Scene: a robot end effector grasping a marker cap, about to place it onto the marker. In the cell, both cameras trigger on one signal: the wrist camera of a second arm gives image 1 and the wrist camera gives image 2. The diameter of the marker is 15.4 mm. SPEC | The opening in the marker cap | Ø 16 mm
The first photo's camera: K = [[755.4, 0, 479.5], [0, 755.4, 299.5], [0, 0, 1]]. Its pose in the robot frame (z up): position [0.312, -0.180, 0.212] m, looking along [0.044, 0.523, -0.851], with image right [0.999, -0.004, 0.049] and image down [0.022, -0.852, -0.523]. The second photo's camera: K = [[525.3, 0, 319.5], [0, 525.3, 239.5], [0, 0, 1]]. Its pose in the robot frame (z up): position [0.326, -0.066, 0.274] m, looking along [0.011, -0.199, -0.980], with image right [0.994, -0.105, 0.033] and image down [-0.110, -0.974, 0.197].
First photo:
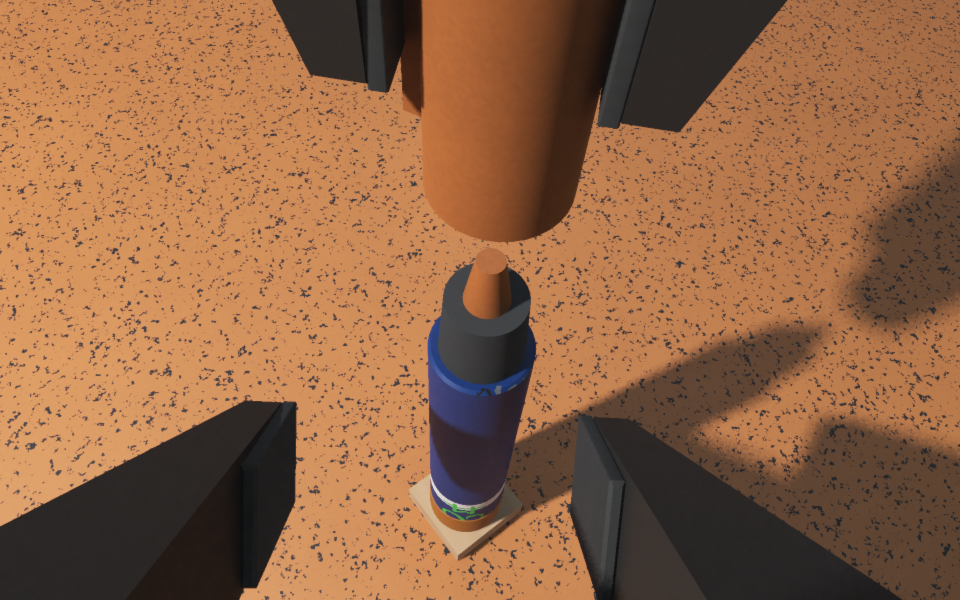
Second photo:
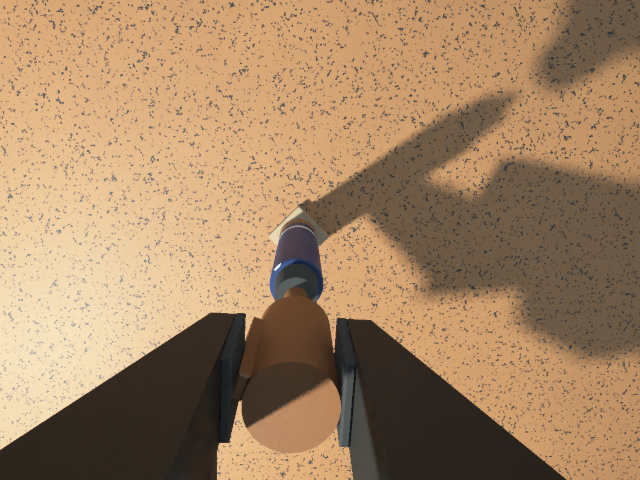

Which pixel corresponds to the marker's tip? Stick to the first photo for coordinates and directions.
(491, 261)
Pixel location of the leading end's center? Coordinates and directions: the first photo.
(499, 181)
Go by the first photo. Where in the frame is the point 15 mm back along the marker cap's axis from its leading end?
(509, 91)
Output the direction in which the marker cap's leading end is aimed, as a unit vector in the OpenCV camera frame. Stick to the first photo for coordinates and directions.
[-0.05, 0.52, 0.85]
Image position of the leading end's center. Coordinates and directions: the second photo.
(294, 329)
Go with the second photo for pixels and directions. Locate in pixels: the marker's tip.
(295, 308)
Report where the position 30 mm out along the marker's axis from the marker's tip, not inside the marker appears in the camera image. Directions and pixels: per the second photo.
(294, 347)
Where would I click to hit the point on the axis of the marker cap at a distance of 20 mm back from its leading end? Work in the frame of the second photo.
(293, 360)
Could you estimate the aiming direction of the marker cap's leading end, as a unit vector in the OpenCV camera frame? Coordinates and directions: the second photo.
[-0.03, -0.20, 0.98]
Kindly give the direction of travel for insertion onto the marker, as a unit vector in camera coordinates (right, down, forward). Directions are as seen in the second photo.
[-0.03, -0.20, 0.98]
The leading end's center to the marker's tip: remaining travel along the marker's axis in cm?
1.77 cm
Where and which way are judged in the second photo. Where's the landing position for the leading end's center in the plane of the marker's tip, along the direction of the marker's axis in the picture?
(295, 308)
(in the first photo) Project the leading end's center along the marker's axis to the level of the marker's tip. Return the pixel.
(491, 261)
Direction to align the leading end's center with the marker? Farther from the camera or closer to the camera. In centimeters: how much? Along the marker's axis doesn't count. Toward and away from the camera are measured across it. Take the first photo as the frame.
0.00 cm
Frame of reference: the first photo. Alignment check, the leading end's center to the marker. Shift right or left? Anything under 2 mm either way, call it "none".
none
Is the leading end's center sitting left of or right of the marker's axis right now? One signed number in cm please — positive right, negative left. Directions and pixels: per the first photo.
0.00
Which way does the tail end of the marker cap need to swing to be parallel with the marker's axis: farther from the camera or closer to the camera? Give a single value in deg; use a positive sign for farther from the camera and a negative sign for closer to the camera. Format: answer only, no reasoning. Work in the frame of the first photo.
-0.1
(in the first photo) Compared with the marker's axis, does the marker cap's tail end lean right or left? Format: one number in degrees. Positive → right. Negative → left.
-0.1
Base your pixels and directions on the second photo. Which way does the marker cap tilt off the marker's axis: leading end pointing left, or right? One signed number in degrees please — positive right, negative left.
0.1
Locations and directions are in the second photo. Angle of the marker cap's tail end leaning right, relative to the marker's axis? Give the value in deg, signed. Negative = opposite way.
-0.1
